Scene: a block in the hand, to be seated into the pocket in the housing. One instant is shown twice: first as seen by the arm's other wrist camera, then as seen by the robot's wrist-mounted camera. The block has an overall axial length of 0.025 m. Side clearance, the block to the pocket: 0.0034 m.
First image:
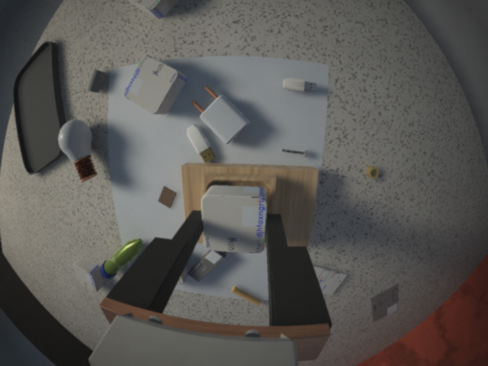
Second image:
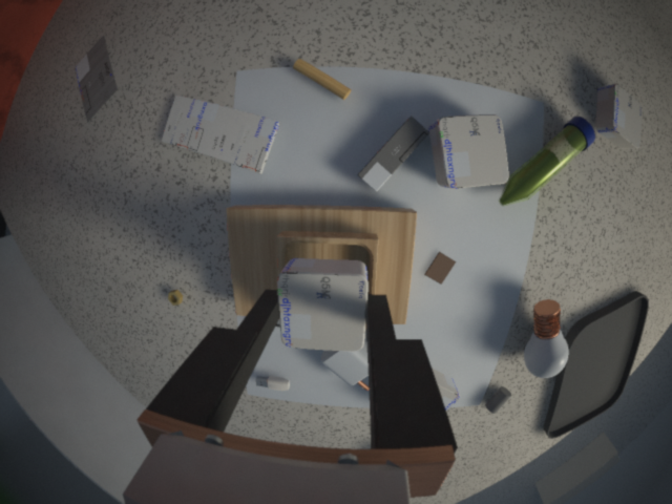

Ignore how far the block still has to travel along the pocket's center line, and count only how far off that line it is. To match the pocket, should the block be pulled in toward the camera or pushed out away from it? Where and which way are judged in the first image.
Pushed out

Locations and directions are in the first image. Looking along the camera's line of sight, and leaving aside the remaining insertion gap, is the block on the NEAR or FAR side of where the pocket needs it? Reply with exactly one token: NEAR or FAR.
NEAR

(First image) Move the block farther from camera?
Yes

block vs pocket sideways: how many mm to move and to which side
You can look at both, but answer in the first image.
1 mm, right

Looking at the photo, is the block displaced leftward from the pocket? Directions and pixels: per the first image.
Yes
